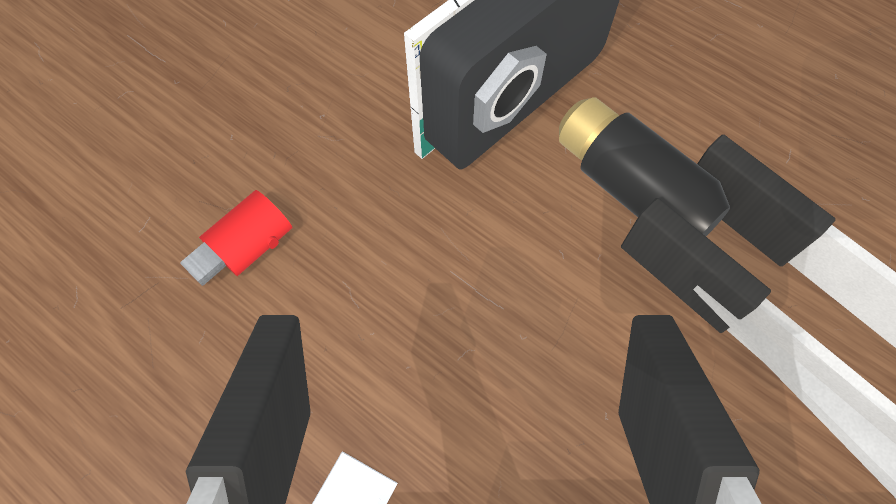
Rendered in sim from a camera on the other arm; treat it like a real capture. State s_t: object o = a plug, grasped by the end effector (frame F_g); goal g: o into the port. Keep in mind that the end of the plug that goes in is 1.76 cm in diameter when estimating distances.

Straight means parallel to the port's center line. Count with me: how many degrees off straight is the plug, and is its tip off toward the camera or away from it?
4 degrees, away from the camera.
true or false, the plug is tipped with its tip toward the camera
false
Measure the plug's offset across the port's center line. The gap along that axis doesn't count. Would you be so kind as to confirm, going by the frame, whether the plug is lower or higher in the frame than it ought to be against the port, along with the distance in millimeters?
Higher, 6.1 mm
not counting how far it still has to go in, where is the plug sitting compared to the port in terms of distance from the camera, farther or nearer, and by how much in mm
farther, 4.2 mm
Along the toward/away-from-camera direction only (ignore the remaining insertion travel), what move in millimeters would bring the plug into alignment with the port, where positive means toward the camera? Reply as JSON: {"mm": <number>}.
{"mm": 4.2}
